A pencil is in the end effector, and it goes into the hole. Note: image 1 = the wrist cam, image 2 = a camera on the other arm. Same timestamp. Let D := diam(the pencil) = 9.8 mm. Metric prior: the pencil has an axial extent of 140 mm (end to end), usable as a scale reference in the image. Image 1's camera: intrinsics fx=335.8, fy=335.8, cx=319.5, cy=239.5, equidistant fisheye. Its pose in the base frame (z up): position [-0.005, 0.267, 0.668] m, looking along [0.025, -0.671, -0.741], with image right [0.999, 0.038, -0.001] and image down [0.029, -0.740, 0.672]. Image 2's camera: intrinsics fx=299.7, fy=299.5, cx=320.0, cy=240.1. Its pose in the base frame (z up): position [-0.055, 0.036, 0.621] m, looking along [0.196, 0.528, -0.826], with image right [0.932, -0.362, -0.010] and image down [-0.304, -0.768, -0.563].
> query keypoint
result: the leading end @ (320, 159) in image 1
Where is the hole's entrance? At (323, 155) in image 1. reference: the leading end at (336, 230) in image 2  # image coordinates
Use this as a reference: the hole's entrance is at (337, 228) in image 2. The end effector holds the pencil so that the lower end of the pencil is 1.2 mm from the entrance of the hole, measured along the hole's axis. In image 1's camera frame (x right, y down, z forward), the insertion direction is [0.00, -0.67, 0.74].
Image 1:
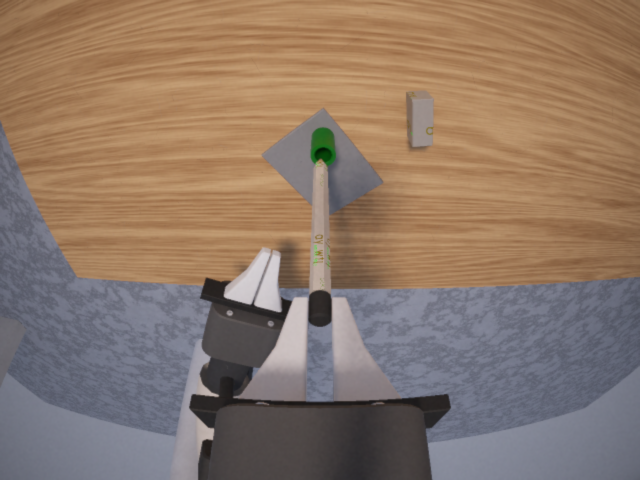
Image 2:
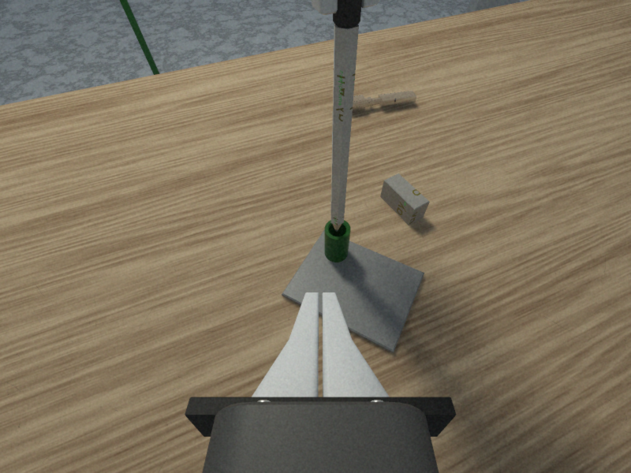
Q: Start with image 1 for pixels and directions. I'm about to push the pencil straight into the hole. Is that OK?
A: No. Shift the pencil 2 mm right and 2 mm to the near side. Then slide it straight in.
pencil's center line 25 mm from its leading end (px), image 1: (320, 176)
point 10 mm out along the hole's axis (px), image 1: (323, 162)
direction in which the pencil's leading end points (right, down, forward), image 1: [0.00, -0.67, 0.75]
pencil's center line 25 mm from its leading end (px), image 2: (337, 207)
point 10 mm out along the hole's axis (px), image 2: (338, 220)
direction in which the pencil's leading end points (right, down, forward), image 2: [0.02, 0.57, 0.82]
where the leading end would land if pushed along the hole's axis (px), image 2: (336, 231)
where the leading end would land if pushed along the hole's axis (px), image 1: (320, 158)
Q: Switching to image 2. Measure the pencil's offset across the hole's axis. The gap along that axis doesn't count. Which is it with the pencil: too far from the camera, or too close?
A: Too close to the camera, 3 mm.
